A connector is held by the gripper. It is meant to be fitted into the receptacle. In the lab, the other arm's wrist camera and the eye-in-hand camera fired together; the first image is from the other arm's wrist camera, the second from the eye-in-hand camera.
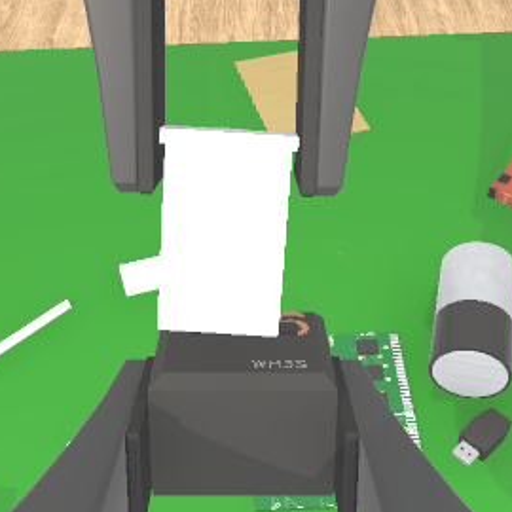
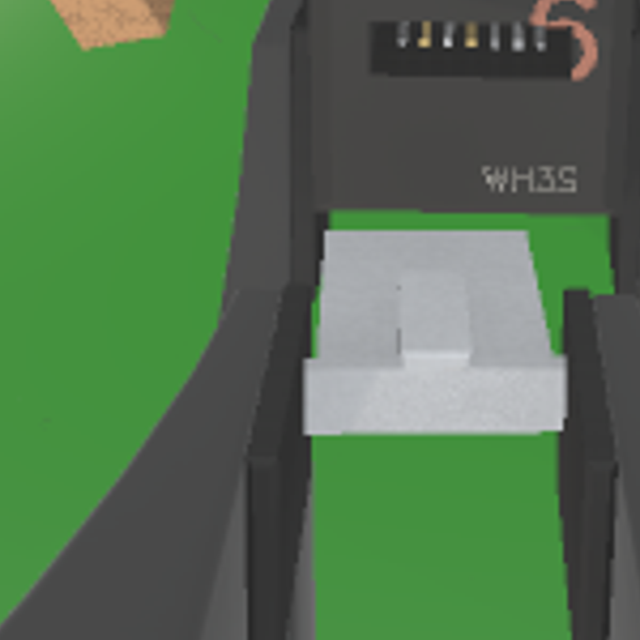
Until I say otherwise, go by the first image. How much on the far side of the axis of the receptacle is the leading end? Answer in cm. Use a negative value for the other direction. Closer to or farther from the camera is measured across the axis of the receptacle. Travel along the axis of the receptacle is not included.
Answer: -1.57
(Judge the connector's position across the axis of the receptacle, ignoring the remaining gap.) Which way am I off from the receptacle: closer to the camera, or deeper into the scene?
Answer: Closer to the camera.
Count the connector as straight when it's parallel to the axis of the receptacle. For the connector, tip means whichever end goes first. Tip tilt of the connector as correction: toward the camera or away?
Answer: As correction, the tip should be tilted 7.3° away from the camera.
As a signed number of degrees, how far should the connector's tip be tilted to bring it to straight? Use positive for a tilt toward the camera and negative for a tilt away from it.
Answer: -7.3°
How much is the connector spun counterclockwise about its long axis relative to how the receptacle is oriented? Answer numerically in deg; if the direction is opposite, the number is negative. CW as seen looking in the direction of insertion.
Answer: -0.4
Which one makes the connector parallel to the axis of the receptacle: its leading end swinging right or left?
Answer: Right
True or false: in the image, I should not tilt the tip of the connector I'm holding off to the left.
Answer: True
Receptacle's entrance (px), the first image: (243, 327)
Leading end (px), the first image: (218, 328)
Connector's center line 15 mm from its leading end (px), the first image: (224, 226)
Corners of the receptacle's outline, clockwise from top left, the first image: (190, 321), (295, 321), (297, 334), (188, 334)
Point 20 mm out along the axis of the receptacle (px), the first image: (243, 212)
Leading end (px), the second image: (425, 254)
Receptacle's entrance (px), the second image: (471, 50)
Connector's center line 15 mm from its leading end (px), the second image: (430, 325)
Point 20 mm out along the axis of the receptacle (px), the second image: (467, 152)
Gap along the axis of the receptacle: 0.76 cm
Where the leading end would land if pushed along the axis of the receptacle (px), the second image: (428, 212)
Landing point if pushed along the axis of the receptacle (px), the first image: (218, 375)
